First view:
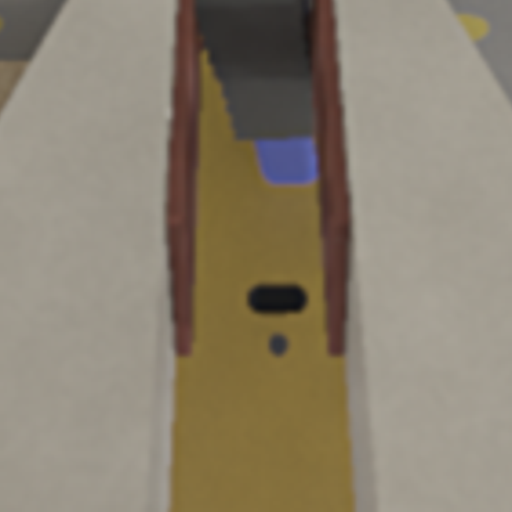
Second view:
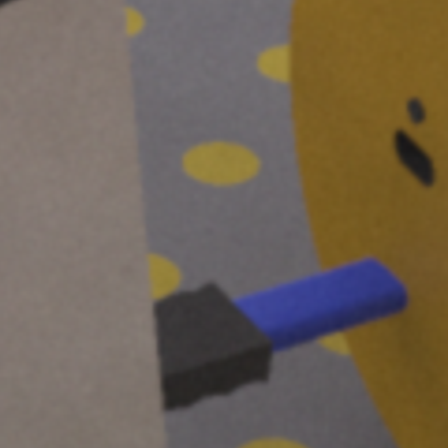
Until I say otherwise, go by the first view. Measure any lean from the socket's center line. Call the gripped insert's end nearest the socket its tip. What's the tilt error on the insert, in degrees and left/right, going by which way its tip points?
5° right

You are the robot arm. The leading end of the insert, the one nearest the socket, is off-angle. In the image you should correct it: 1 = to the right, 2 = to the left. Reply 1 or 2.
2

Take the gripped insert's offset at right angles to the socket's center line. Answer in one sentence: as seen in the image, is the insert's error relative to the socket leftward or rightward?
Its error is rightward.

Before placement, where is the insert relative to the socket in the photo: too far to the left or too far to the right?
It's too far to the right.

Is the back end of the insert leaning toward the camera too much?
Yes

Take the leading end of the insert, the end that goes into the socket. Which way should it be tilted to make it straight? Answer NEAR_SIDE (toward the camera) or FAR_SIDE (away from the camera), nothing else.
NEAR_SIDE

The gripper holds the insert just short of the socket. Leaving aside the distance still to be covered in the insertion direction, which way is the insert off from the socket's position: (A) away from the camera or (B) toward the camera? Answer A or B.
A

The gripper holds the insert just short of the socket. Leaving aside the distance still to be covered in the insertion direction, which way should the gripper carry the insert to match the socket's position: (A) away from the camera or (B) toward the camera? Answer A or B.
B
